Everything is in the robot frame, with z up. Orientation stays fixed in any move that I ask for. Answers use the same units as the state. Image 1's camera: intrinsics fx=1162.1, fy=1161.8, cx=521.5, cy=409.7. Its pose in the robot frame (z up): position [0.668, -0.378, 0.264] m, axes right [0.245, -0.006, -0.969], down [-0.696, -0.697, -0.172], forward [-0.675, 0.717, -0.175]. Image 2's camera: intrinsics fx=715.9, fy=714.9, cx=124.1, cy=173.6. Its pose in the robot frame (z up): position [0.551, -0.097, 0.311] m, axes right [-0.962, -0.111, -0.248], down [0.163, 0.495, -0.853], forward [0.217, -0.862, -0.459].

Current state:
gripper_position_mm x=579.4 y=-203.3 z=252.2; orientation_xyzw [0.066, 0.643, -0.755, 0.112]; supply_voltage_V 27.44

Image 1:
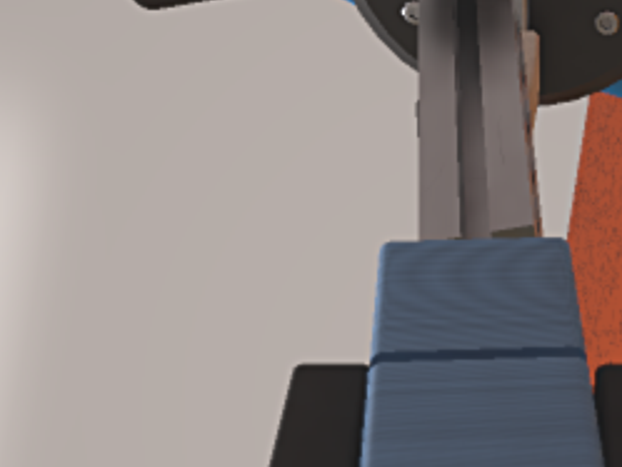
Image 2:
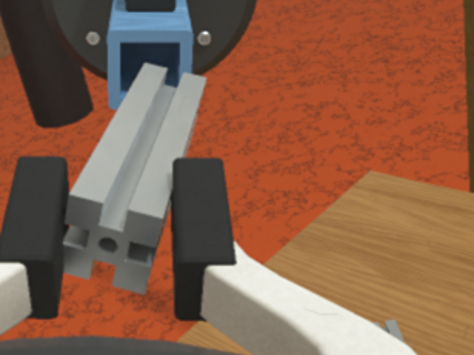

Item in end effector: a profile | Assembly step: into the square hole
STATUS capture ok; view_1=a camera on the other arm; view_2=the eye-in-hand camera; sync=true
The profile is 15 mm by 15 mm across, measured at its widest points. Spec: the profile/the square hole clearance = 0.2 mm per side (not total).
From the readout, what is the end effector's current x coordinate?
579.4 mm
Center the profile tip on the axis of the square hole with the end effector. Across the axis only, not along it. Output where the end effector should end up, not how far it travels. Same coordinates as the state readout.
x=583.5 y=-203.0 z=254.8
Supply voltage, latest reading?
27.44 V
